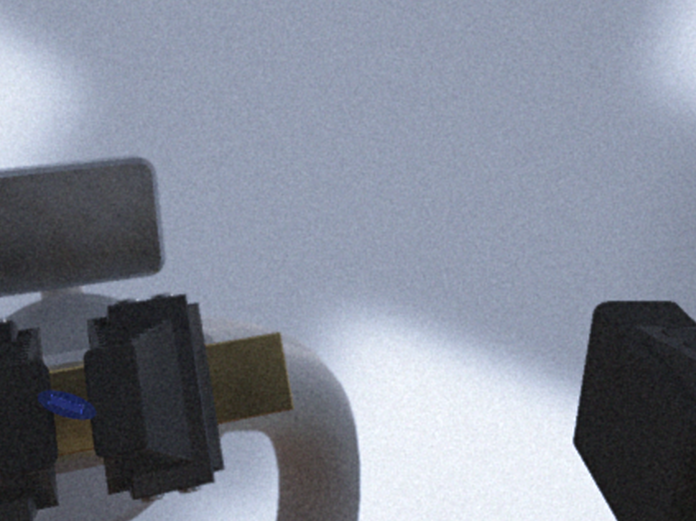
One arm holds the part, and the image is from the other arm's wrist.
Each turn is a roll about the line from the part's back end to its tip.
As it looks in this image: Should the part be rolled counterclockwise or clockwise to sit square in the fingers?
Counterclockwise
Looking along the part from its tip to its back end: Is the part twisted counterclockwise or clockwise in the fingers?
Clockwise
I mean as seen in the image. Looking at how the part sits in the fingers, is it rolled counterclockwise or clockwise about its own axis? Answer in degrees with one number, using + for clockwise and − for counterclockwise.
28.0
